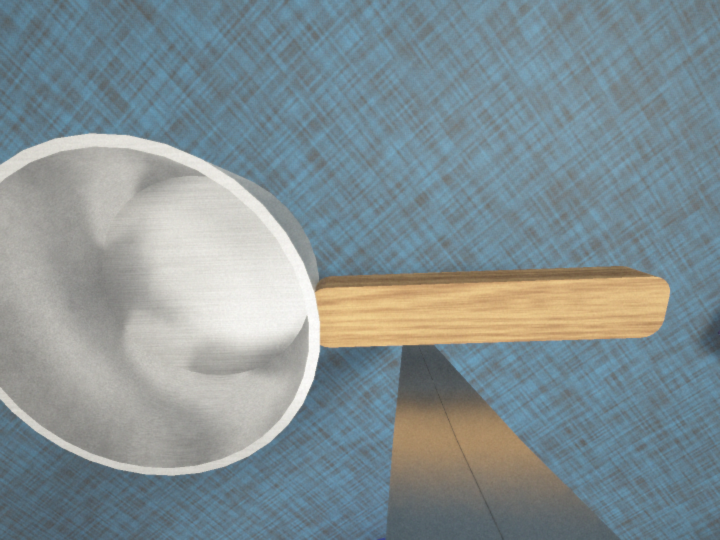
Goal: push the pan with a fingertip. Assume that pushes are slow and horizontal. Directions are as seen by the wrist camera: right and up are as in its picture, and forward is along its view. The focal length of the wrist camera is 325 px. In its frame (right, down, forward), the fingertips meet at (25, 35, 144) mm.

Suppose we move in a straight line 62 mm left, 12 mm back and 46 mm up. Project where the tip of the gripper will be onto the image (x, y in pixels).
(270, 243)

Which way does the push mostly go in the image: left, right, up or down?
left

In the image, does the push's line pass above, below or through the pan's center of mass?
Above it

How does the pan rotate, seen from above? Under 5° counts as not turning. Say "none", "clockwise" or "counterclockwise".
counterclockwise
